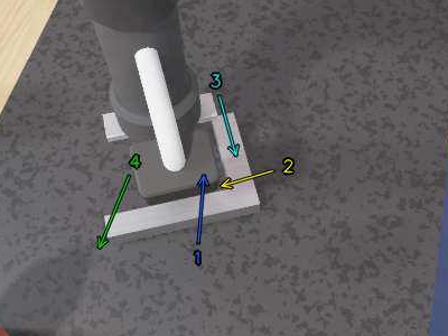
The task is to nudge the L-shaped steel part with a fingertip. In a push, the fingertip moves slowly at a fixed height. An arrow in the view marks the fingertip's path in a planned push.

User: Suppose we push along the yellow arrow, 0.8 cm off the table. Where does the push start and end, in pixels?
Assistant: From (273, 170) to (221, 185)

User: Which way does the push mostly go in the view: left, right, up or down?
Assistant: left

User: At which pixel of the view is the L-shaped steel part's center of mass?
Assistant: (202, 191)

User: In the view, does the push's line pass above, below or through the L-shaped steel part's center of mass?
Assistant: Through it

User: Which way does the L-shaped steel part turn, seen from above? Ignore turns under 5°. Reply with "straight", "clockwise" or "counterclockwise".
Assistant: straight
